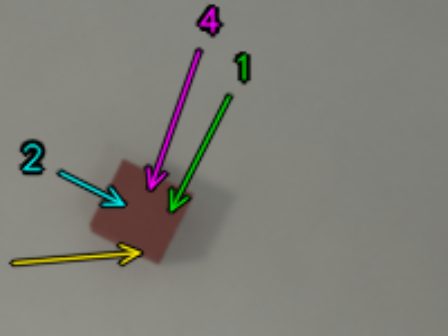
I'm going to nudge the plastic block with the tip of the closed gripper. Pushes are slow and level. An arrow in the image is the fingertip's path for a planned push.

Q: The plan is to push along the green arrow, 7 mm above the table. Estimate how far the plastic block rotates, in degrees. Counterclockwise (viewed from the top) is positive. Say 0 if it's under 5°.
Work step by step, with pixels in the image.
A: The push goes from (229, 96) to (171, 209).
In the image, it goes mostly down.
The center of mass is at (141, 213).
The push's line passes right of the center of mass.
Pushing down, right of the center of mass, turns it clockwise.
Answer: -33
